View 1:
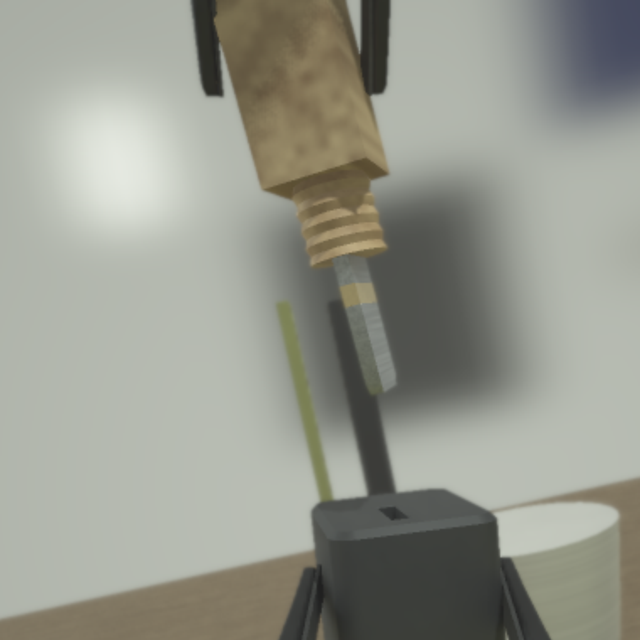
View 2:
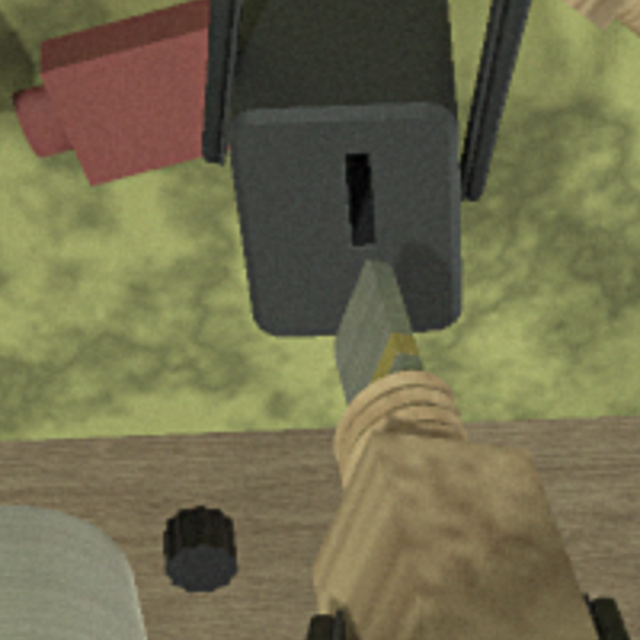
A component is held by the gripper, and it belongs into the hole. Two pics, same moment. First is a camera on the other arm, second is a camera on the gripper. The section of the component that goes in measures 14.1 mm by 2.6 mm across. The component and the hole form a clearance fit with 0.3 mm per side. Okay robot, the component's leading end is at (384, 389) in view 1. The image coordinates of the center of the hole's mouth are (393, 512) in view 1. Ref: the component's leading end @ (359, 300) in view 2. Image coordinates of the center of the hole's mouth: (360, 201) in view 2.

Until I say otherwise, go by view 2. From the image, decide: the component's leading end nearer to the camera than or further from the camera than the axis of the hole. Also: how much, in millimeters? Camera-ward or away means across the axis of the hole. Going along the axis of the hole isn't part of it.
nearer, 1.6 mm

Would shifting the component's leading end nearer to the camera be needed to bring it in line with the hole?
no

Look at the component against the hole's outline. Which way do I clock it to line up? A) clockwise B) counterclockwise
B

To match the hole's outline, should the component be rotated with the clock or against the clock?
against

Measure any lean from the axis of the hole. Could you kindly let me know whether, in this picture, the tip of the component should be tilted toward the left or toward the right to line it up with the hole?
The tip should be tilted toward the right.

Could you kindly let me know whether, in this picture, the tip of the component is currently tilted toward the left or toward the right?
The tip is tilted toward the left.

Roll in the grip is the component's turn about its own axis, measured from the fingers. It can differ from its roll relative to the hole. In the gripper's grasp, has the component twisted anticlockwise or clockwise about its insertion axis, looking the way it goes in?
Clockwise
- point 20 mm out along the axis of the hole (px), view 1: (383, 400)
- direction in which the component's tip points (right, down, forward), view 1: [0.25, 0.95, 0.18]
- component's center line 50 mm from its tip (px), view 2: (448, 617)
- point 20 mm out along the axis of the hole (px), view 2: (360, 300)
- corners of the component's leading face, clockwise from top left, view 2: (366, 259), (384, 262), (352, 340), (335, 337)
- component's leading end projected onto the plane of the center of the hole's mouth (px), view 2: (358, 191)
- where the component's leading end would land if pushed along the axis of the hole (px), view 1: (395, 513)
